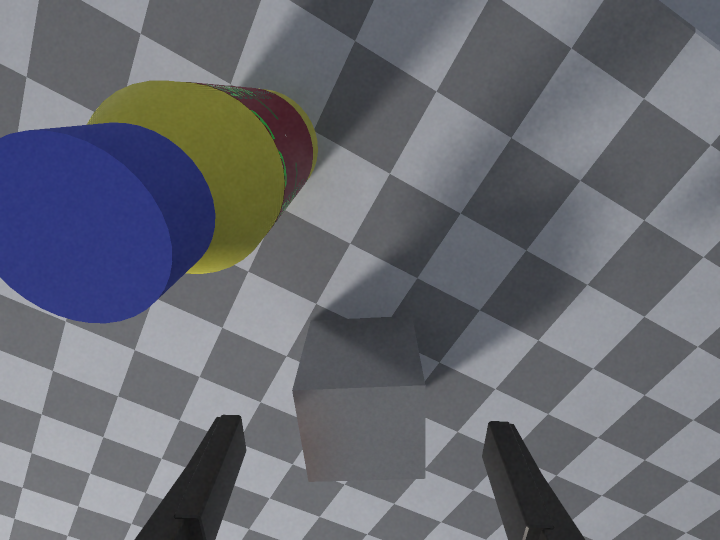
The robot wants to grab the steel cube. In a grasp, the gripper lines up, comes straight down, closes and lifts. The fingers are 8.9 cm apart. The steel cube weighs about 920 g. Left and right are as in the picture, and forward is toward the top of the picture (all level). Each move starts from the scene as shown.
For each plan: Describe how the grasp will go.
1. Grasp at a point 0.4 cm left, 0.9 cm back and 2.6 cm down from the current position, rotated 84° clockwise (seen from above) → It's held firmly, and lifts cleanly.
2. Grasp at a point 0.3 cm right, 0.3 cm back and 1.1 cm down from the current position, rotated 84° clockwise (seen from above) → It's held firmly, and lifts cleanly.
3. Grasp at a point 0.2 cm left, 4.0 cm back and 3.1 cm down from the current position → It slips out as the fingers close.
